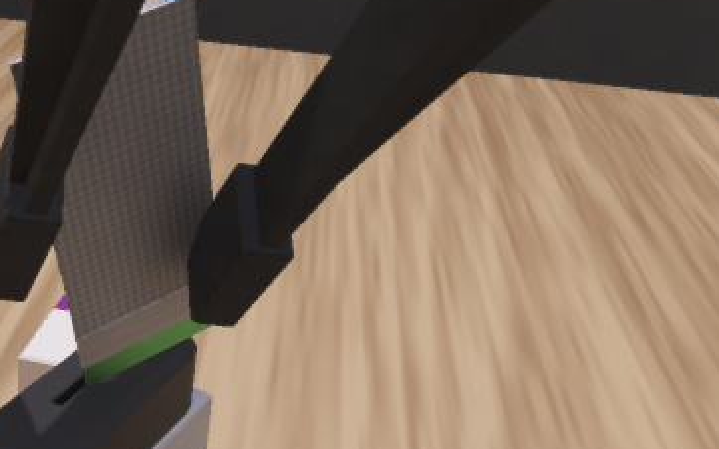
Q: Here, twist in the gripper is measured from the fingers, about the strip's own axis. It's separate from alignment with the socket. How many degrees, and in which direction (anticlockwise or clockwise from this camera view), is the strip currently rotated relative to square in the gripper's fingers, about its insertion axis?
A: 22°, anticlockwise
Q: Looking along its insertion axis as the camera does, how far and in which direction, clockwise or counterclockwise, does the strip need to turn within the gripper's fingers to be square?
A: It needs to turn 22° clockwise in the fingers.
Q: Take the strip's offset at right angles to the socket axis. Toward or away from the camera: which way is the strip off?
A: Toward the camera
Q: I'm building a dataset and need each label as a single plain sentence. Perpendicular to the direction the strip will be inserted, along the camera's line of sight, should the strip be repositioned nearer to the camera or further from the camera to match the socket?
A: It should be repositioned further from the camera.
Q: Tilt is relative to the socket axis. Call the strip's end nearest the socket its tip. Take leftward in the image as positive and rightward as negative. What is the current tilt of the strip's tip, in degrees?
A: -10°
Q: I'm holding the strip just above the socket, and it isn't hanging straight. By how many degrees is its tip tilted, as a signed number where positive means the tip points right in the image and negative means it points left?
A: 10°
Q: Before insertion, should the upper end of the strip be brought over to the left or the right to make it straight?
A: right
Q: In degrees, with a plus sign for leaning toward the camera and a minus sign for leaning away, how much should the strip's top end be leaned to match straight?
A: -18°
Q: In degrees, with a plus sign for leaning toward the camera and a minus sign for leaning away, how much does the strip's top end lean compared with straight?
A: +18°
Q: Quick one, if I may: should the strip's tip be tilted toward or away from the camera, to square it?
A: Toward
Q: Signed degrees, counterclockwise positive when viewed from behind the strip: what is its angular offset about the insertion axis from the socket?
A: -32
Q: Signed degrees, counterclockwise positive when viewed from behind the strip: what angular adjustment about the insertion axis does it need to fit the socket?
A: +32
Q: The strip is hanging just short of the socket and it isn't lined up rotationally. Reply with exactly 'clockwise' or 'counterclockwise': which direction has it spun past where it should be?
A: clockwise
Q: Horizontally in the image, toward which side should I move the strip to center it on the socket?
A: The left.
